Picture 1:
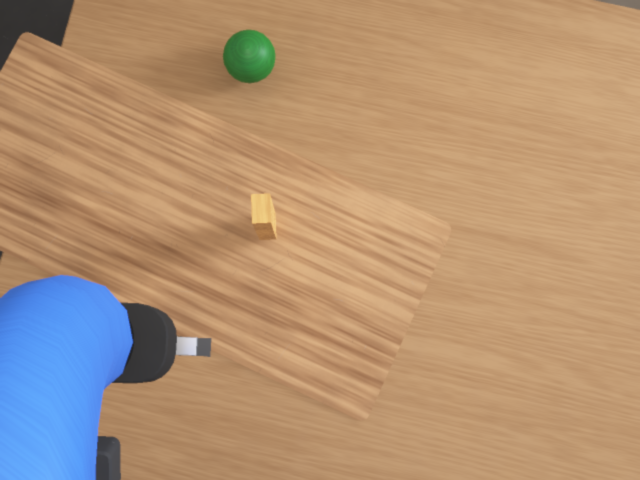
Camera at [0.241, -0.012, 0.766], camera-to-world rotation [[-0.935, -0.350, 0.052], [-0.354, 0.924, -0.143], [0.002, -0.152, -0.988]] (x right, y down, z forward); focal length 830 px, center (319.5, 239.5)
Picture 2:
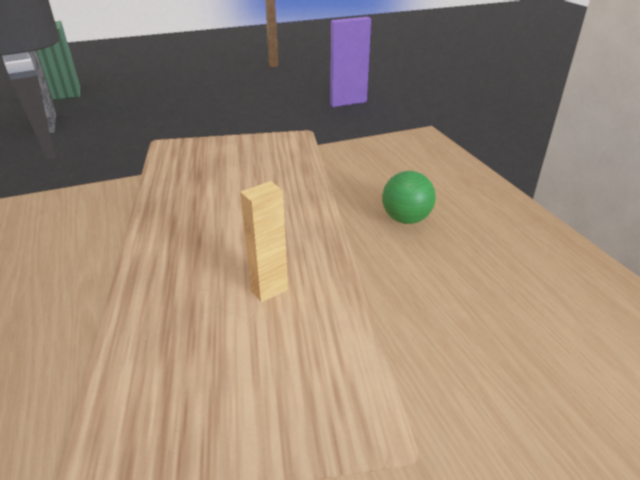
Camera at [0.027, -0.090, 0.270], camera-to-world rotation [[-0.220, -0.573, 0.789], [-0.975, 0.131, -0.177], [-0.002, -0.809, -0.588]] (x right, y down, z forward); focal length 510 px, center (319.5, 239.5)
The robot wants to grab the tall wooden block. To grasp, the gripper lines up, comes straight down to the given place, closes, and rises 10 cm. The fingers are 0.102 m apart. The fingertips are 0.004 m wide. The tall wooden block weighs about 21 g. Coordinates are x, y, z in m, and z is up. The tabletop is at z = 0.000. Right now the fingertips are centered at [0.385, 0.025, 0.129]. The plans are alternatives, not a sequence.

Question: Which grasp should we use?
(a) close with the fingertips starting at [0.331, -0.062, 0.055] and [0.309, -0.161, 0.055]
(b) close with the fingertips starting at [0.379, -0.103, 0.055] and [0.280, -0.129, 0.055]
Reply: (b)

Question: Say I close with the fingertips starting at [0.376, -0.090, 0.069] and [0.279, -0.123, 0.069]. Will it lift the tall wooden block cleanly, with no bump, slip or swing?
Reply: Yes

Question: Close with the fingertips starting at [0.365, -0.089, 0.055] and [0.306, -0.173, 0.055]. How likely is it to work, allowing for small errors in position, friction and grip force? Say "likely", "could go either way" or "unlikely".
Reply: unlikely

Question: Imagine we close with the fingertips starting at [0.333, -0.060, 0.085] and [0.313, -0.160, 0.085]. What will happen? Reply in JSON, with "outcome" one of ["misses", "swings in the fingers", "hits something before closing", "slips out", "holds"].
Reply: {"outcome": "slips out"}

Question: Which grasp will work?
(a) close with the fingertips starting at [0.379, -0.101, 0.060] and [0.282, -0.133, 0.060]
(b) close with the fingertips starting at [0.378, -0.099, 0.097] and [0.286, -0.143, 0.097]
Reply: (a)

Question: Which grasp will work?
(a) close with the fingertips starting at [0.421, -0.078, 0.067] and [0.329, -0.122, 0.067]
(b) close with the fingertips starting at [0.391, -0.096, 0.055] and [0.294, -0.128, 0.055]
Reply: (b)

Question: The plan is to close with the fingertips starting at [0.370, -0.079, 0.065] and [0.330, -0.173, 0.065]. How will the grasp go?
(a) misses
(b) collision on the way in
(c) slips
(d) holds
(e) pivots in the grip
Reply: a

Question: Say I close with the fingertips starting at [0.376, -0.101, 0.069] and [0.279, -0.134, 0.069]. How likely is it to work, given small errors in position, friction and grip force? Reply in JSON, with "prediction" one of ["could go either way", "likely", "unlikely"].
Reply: {"prediction": "likely"}

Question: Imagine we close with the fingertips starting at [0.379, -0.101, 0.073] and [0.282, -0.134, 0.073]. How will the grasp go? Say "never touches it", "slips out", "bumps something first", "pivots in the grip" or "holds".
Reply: holds
